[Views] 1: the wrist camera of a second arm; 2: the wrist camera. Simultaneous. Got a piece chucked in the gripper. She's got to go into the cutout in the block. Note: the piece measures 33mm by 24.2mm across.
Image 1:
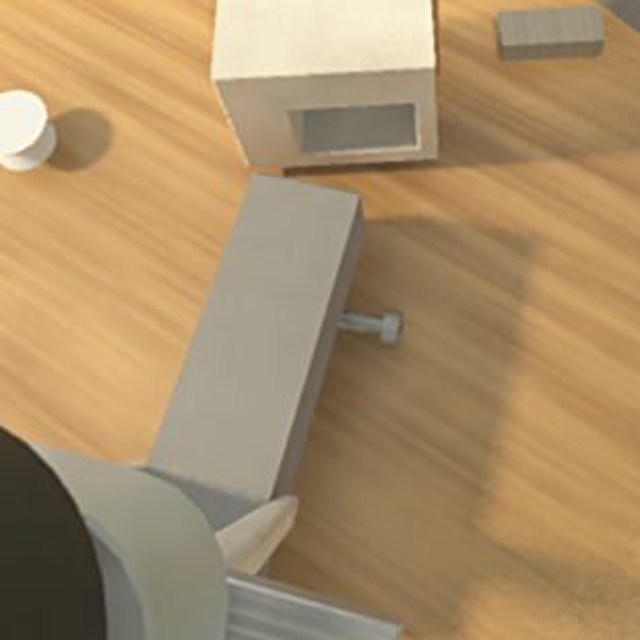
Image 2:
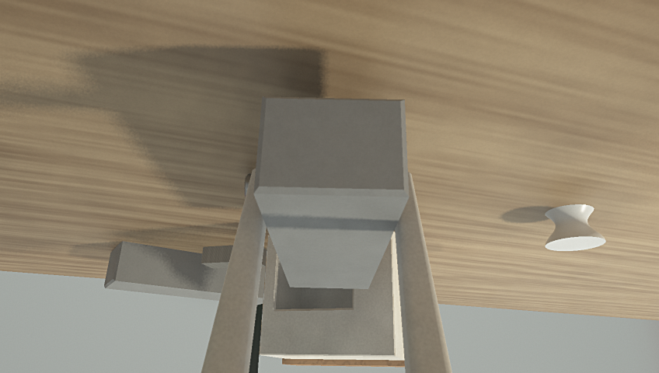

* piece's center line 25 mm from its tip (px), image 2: [330, 245]
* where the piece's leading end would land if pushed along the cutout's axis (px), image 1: [313, 137]
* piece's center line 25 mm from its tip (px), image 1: [287, 274]
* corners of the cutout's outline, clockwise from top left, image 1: [289, 111], [414, 104], [417, 148], [302, 155]

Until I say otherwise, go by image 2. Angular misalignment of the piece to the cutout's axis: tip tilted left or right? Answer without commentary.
left

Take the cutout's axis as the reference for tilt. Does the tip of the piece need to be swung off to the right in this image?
Yes.
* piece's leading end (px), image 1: [312, 197]
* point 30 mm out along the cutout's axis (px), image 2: [291, 263]
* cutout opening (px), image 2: [313, 277]
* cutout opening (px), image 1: [356, 131]
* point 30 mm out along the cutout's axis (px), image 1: [357, 220]
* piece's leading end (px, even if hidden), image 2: [329, 260]

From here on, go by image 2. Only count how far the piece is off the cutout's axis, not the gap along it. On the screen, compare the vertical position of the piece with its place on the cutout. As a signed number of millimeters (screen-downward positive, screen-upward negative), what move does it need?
+2.5 mm

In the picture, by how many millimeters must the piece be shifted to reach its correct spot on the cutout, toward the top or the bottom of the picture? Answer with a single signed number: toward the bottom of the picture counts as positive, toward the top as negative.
+2.5 mm
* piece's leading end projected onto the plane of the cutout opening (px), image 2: [341, 270]
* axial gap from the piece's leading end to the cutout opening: 20.5 mm
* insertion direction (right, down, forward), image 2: [0.27, 0.37, 0.89]
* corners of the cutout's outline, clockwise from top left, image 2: [278, 249], [352, 246], [351, 307], [274, 309]

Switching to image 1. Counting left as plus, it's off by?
13.4 mm

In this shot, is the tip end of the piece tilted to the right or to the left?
It's tilted to the right.

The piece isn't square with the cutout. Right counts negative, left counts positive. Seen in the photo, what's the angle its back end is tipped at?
16°
